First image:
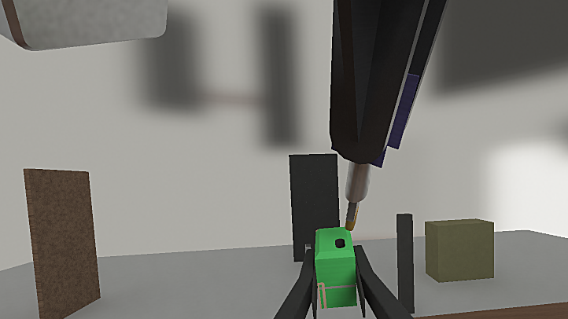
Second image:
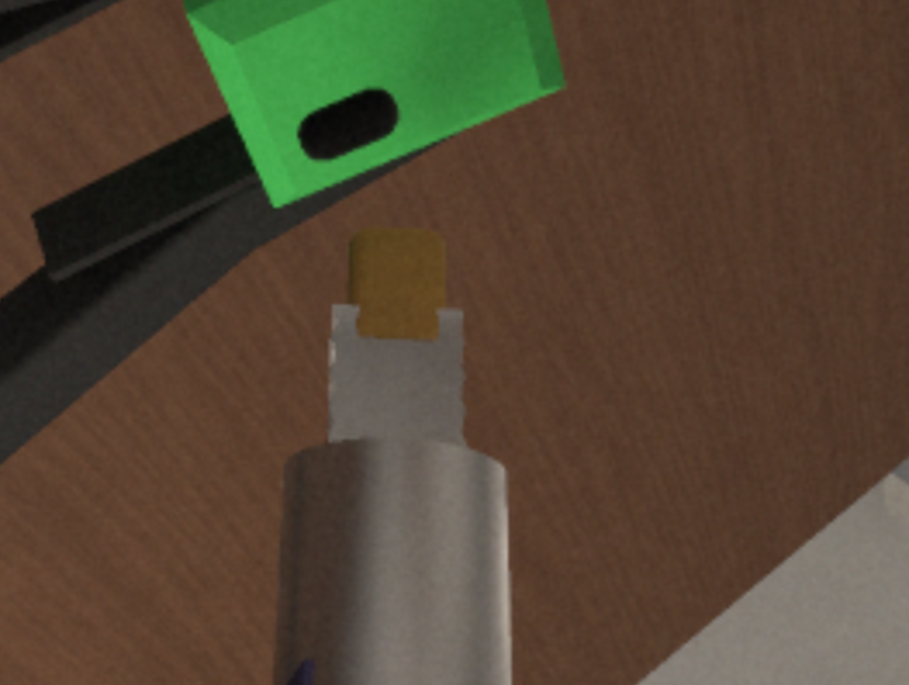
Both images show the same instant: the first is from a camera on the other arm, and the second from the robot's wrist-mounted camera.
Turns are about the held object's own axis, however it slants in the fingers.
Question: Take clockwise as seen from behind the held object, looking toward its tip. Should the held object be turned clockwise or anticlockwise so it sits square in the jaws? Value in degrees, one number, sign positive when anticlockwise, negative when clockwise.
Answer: -14
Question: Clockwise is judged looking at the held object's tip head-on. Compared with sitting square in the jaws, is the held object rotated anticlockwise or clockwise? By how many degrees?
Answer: Clockwise, 14°
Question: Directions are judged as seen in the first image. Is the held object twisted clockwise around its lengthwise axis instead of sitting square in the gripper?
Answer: No
